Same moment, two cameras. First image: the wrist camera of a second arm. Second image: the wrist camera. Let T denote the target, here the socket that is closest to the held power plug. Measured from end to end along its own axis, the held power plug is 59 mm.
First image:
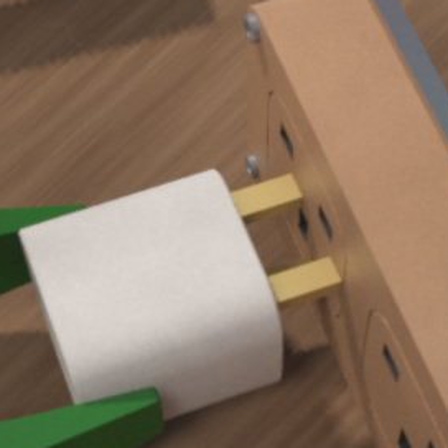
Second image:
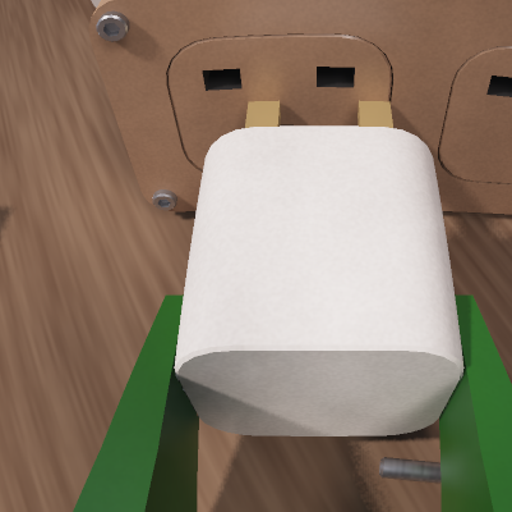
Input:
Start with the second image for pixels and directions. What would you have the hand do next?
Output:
Shift the held power plug 8.2 mm to the left and 7.0 mm toward the viewer. Then push it straight in.
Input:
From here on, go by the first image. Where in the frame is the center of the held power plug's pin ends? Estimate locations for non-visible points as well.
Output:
(315, 253)
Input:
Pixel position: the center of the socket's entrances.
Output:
(304, 206)
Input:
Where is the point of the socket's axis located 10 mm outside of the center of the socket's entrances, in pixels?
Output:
(260, 220)
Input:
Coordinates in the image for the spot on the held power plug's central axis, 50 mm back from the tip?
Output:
(97, 325)
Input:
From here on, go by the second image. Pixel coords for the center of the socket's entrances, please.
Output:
(280, 114)
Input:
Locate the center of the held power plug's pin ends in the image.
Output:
(319, 140)
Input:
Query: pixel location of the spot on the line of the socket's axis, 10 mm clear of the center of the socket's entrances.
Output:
(278, 146)
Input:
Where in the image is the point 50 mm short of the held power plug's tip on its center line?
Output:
(319, 347)
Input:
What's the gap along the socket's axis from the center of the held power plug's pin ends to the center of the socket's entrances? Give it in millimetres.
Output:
0.2 mm
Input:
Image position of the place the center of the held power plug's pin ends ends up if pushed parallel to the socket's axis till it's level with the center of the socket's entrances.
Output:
(319, 139)
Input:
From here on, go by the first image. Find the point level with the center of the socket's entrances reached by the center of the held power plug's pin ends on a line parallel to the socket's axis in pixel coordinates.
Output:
(316, 253)
